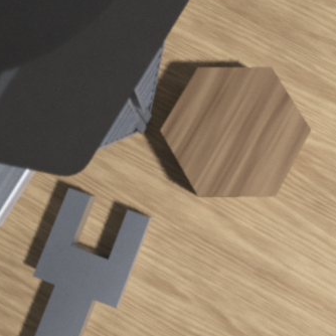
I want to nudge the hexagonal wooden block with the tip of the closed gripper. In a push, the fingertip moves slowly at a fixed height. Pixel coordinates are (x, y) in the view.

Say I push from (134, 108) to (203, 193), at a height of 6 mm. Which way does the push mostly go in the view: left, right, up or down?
down

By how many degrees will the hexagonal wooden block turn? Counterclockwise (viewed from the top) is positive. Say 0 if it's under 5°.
46
